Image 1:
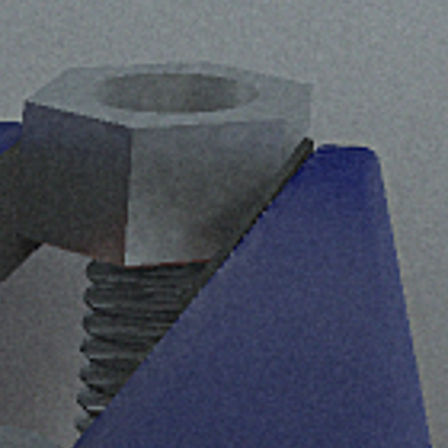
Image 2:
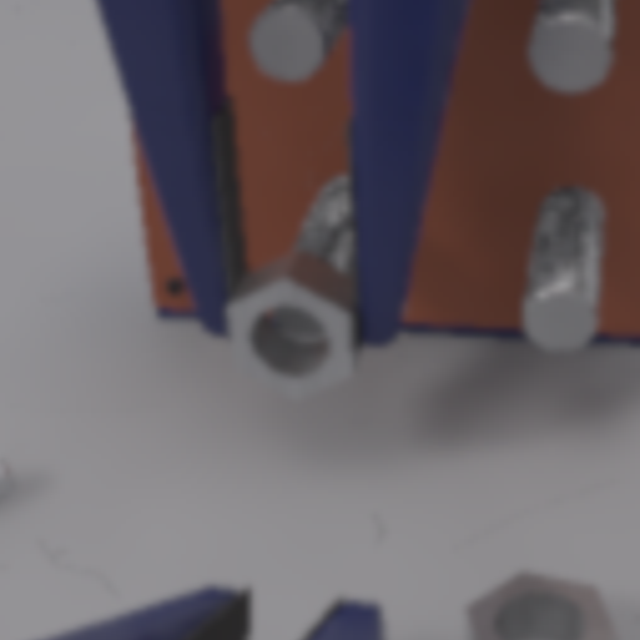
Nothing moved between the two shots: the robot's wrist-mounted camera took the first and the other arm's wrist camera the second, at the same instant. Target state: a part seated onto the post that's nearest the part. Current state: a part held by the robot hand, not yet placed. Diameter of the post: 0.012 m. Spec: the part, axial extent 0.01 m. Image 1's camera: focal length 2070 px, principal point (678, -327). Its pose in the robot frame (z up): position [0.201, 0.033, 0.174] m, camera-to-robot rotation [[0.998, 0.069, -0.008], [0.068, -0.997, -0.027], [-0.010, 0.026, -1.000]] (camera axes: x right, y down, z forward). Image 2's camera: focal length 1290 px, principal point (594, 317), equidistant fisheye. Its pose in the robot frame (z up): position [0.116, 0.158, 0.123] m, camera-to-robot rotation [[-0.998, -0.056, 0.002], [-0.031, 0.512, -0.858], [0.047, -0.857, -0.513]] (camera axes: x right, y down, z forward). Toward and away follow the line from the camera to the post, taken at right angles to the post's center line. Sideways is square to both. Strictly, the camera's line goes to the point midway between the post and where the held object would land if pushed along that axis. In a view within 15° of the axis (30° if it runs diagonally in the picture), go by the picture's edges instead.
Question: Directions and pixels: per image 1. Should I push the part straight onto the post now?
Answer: Yes. It's lined up and straight, so push it straight on.
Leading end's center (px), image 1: (164, 224)
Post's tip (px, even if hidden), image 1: (166, 227)
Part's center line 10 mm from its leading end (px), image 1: (172, 94)
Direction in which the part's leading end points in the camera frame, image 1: [-0.07, 1.00, 0.03]
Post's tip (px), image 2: (303, 307)
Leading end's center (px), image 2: (304, 308)
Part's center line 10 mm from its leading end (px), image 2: (290, 341)
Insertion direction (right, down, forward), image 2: [0.03, -0.51, 0.86]
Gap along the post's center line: 0 mm
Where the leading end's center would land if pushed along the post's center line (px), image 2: (305, 307)
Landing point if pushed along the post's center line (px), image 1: (164, 226)
